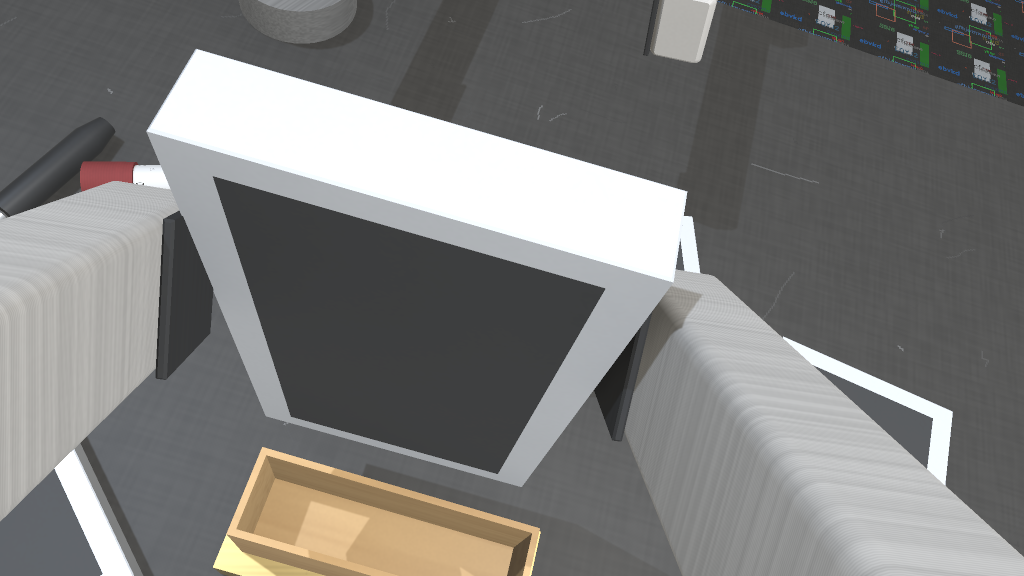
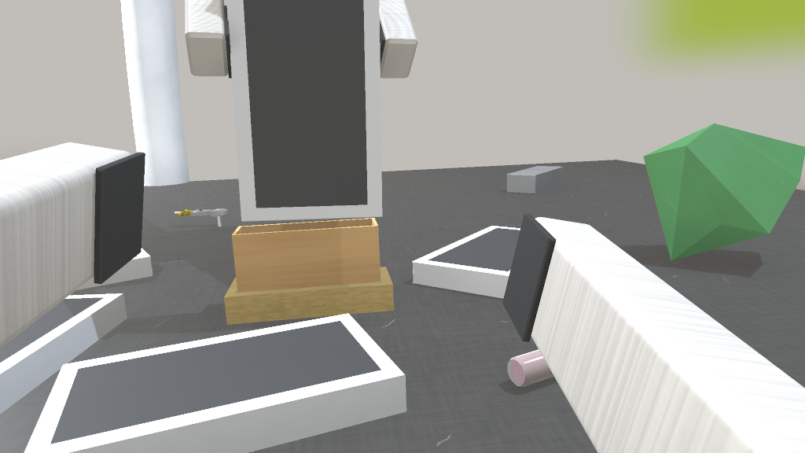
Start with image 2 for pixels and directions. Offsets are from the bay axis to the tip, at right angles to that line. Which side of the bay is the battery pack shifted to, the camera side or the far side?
The camera side, 19.3 mm.
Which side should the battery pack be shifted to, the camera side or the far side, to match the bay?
The far side, 19.3 mm.
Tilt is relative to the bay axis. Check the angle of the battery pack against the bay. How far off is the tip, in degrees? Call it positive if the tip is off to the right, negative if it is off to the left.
-2°
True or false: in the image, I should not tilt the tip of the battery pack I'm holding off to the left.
True
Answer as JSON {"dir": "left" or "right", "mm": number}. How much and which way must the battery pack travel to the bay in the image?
{"dir": "left", "mm": 2.9}
